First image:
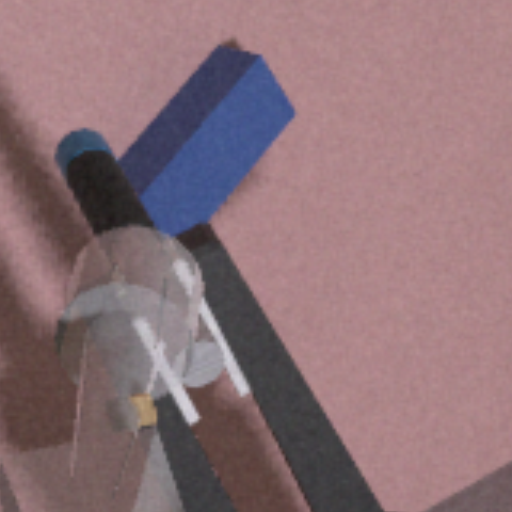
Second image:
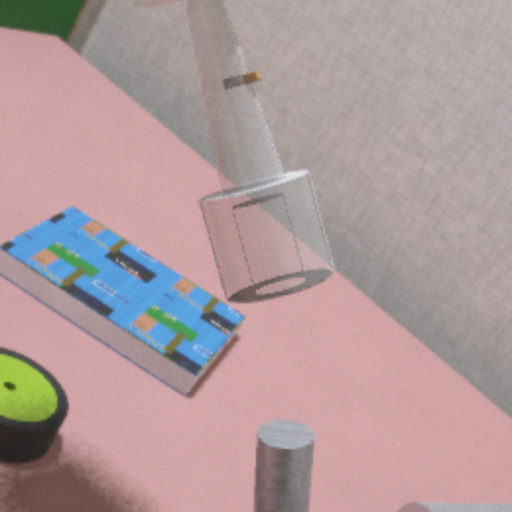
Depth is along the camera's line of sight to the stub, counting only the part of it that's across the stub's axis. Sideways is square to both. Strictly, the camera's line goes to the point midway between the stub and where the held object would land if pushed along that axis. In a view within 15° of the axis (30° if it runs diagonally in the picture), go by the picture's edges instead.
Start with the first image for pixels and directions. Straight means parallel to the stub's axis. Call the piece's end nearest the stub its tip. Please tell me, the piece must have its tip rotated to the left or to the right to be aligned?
To the left.
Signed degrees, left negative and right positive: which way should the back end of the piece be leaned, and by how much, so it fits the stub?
+18°
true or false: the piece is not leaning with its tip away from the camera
false
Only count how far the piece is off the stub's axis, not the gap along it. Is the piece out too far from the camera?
No
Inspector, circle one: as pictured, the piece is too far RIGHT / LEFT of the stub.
Left
